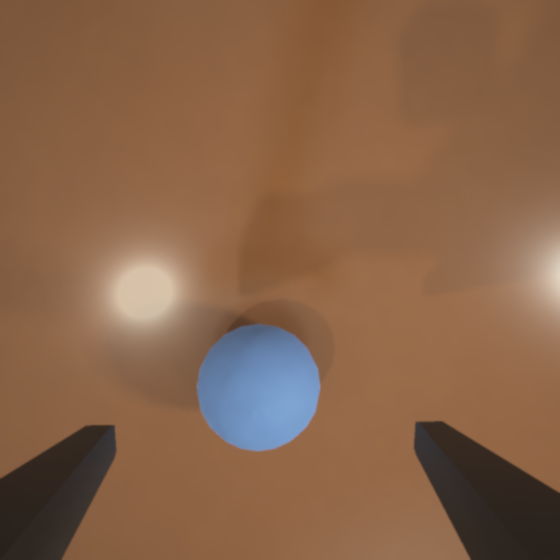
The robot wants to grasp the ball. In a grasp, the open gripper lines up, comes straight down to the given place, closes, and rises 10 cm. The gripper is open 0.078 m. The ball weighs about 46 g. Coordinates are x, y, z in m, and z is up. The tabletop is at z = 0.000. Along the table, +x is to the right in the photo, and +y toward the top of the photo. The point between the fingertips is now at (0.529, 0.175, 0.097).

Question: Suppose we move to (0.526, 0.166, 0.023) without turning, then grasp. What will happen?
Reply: It's held firmly, and lifts cleanly.
